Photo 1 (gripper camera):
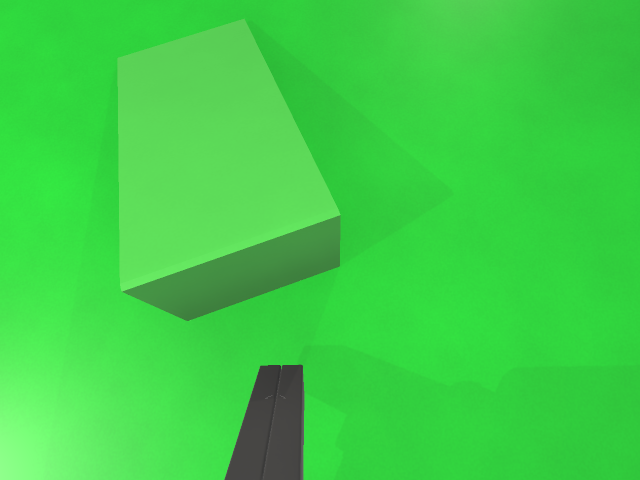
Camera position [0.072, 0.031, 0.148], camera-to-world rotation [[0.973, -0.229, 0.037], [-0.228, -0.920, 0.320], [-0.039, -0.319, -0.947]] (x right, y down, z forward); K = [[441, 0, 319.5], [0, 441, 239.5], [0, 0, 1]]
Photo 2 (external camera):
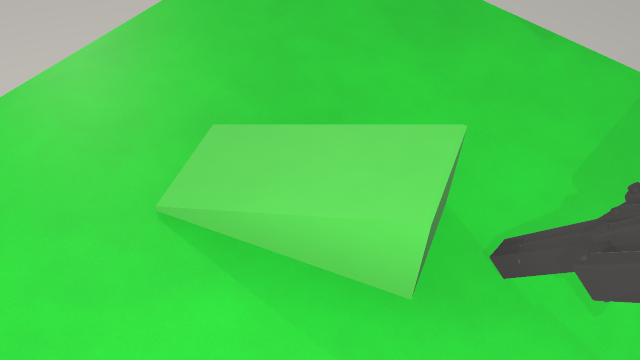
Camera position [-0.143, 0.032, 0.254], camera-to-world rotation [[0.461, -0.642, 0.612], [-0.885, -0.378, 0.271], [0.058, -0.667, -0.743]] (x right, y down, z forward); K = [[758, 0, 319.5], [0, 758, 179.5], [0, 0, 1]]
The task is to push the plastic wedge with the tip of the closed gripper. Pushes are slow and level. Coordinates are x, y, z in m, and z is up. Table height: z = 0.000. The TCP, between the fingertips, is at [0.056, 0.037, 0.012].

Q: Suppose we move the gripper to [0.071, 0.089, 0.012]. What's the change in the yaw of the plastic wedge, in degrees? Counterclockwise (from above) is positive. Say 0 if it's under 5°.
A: 14

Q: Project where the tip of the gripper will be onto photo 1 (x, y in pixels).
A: [293, 211]
